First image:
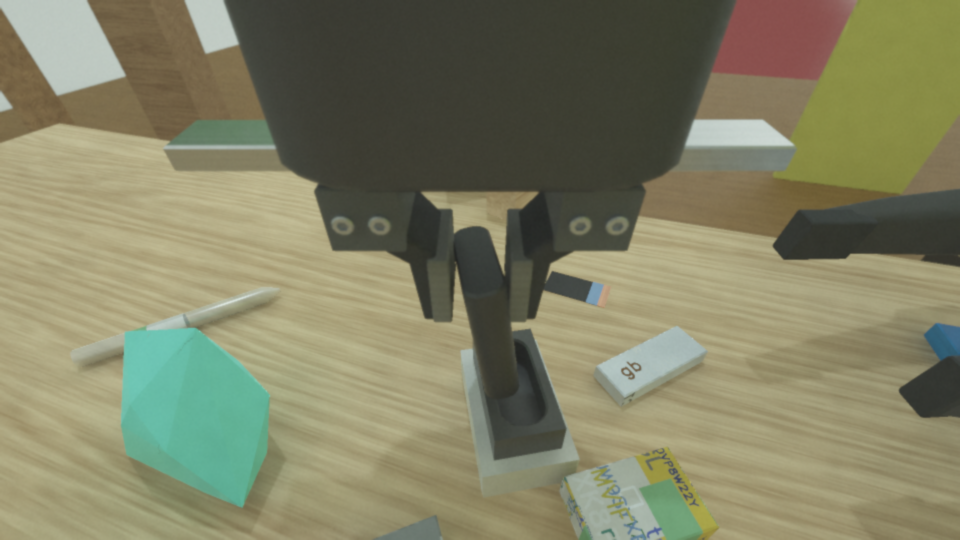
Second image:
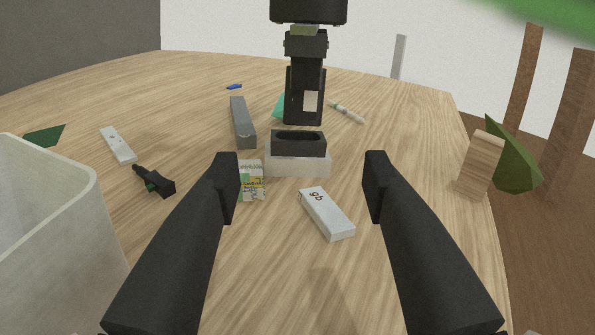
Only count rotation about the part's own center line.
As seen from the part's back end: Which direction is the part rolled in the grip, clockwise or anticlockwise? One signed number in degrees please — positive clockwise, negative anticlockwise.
-9.7
